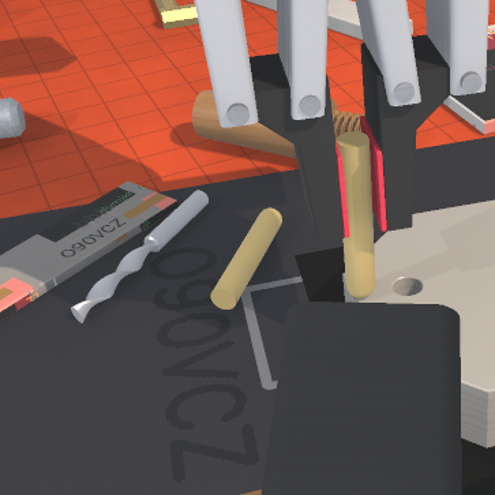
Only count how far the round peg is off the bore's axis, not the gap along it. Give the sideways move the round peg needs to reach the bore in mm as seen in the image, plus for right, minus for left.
+12 mm

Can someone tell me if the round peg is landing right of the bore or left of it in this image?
It's landing left of it.

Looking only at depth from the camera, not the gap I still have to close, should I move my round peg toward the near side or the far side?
Toward the far side.

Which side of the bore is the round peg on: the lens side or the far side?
the lens side

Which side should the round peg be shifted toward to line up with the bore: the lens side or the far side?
the far side
